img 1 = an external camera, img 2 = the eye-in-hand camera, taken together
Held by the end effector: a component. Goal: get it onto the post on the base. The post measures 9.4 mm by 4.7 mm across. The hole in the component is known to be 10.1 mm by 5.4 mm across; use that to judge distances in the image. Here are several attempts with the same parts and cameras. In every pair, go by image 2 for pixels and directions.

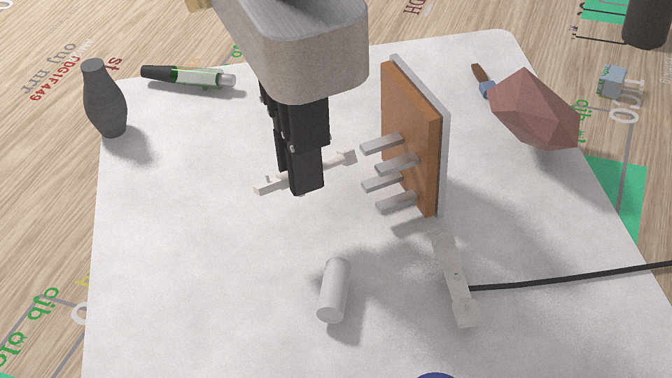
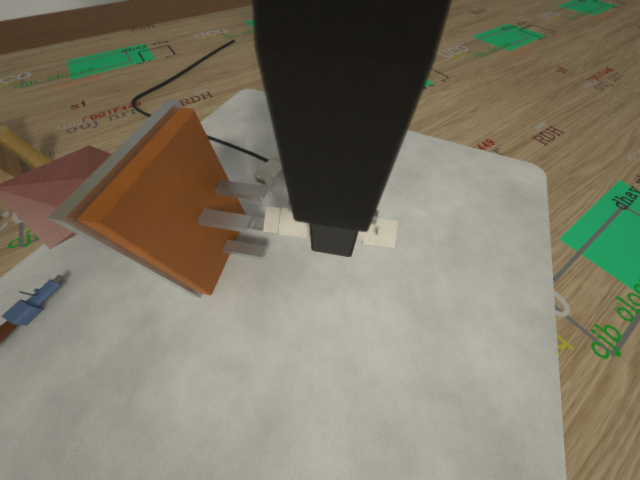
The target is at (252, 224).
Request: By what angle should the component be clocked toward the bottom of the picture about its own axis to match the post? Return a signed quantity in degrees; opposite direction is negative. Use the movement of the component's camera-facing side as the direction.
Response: -31.1

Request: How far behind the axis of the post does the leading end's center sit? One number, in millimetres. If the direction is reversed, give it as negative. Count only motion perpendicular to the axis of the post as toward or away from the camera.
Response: -0.4

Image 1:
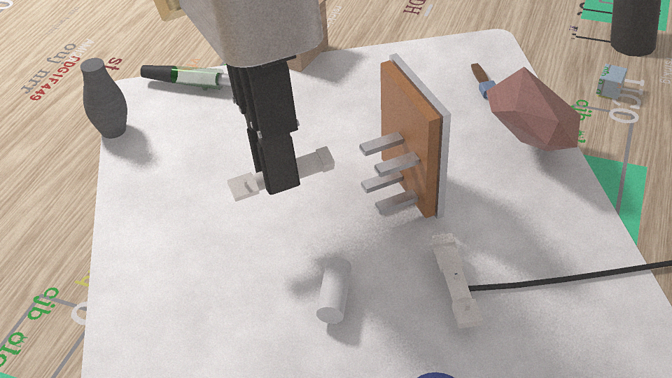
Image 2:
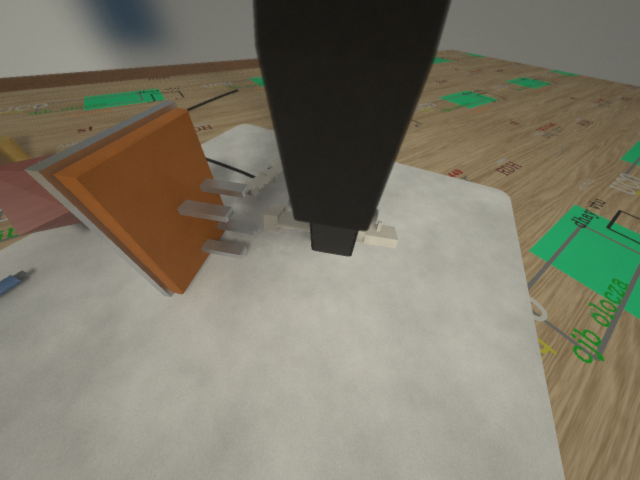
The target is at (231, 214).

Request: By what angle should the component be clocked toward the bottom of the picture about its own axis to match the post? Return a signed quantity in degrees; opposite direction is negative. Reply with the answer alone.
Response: 17.3

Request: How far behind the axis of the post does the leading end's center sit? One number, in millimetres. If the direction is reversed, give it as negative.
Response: -2.5

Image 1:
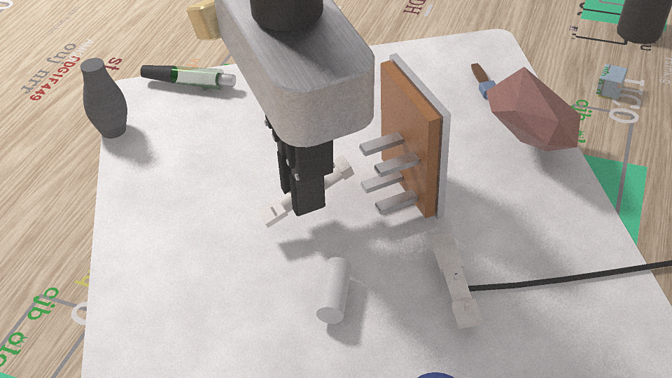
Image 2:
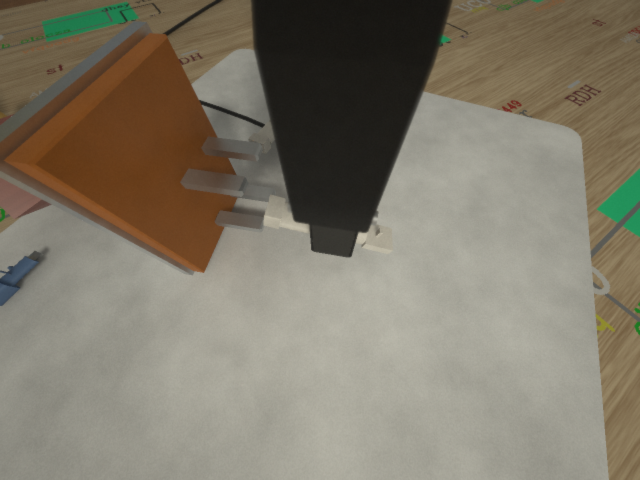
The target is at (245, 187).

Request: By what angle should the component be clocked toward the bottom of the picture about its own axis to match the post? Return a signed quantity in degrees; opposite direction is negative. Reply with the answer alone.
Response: 3.7

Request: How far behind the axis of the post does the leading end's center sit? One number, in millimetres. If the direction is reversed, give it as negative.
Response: 8.3

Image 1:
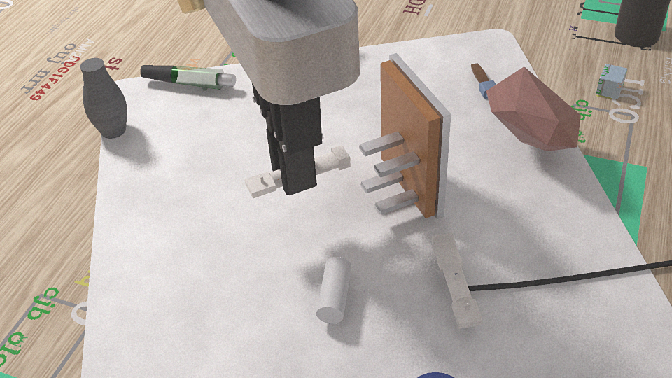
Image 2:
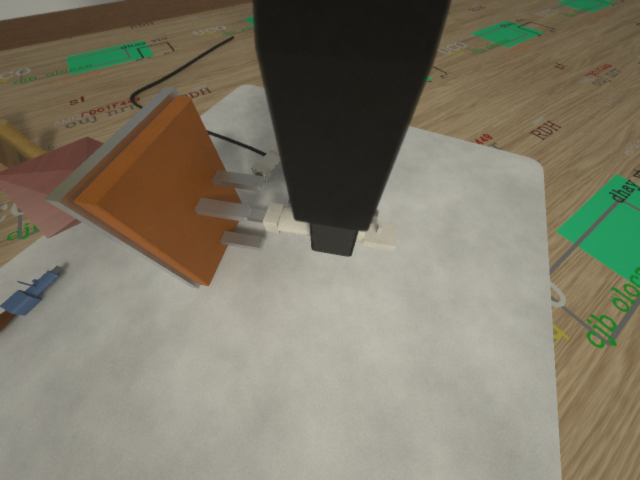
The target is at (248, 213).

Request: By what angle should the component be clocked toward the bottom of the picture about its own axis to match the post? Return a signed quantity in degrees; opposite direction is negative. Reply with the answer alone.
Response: 0.0

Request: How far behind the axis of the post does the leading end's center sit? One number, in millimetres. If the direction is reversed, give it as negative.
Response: 0.0

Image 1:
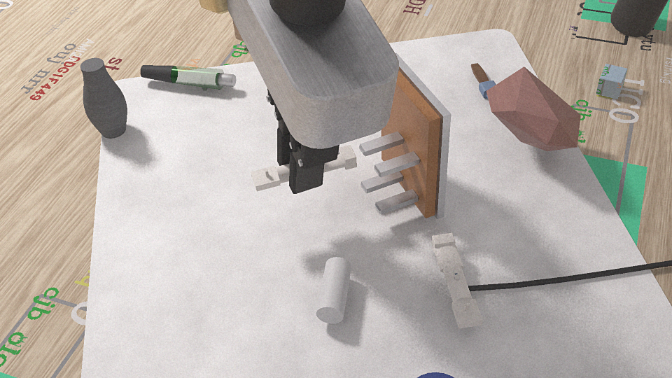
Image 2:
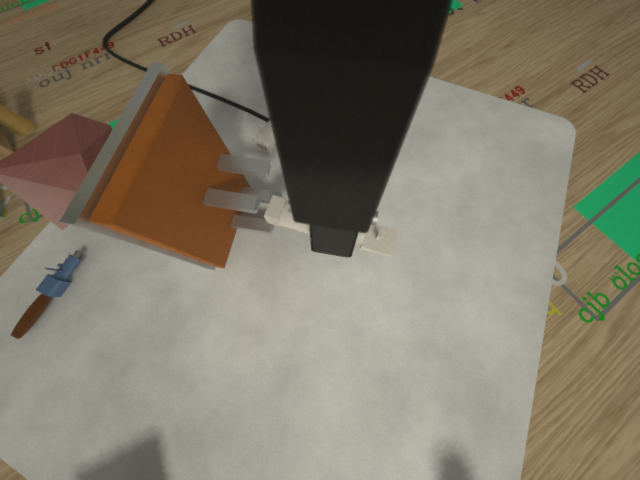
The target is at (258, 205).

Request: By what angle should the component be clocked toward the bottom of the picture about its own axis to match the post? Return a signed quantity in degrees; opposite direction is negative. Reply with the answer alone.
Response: 1.6

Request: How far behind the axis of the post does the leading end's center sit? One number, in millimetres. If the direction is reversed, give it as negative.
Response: 2.3

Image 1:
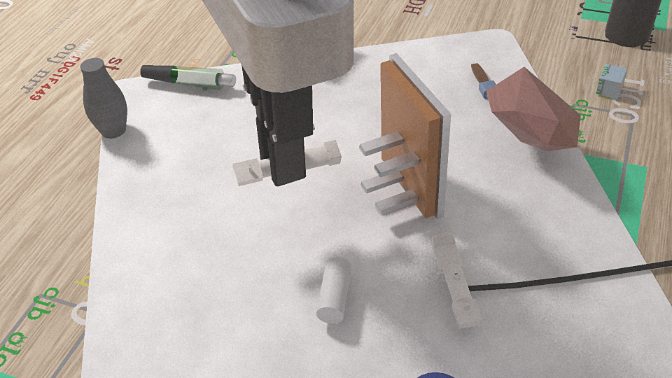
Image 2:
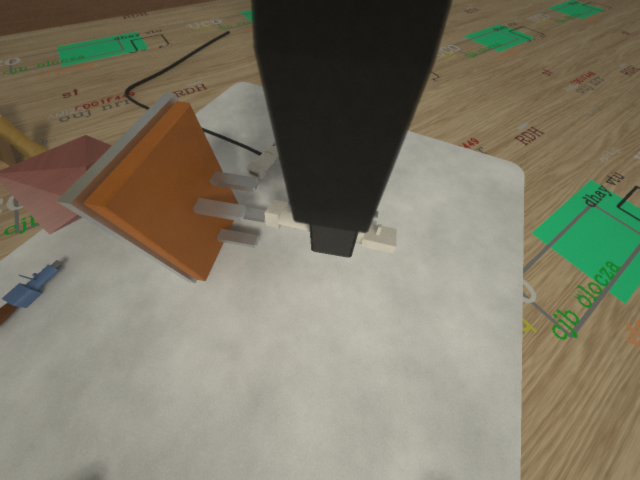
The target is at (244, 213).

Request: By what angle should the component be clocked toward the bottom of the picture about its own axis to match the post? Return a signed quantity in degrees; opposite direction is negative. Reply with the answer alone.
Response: 18.8

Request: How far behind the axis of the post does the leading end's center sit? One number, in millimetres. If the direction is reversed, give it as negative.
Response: -5.6
